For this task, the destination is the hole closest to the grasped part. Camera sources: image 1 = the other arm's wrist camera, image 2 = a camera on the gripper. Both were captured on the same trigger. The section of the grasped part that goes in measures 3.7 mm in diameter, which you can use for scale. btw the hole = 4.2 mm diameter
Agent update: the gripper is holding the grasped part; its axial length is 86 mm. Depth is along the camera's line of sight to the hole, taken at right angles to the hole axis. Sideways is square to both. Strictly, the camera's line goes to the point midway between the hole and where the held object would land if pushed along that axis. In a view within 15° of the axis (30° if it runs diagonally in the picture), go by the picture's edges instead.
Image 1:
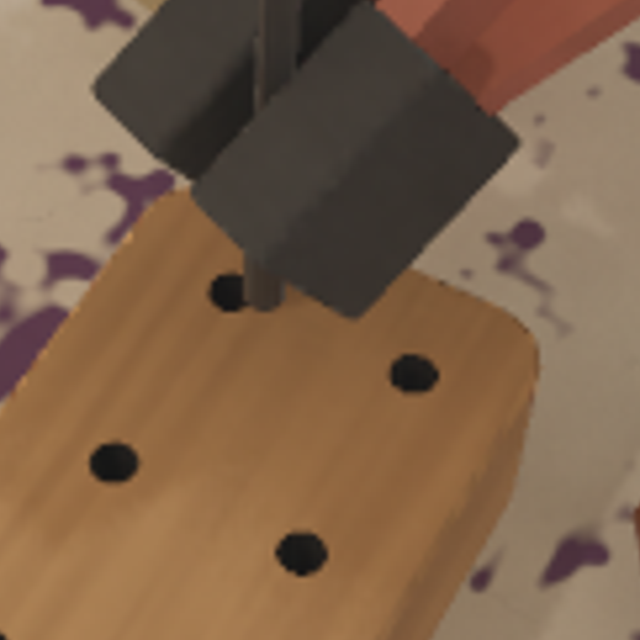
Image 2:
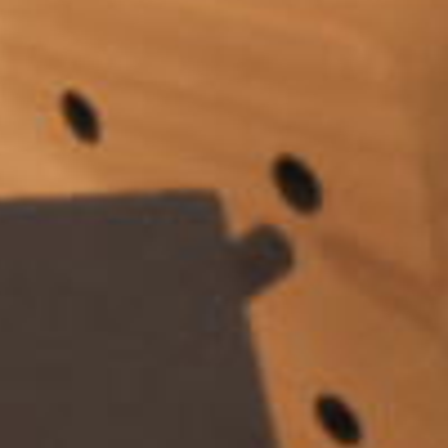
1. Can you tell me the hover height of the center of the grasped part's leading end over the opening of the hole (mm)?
2

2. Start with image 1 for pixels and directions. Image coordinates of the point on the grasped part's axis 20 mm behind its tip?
[272, 142]

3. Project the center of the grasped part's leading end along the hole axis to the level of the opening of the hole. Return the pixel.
[263, 310]

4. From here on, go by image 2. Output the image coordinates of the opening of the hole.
[297, 185]

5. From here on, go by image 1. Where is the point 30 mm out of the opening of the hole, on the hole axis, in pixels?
[240, 55]

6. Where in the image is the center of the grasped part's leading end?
[263, 295]

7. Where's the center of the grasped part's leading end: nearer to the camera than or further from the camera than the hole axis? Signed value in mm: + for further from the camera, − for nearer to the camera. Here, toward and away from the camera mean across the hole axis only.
-2

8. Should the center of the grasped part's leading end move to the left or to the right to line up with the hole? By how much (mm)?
3 mm left

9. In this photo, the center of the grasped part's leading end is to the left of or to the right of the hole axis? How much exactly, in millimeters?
3 mm right

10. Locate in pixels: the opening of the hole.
[231, 292]

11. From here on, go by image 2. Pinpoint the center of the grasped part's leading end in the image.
[274, 248]

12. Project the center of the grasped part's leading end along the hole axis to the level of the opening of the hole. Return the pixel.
[300, 230]
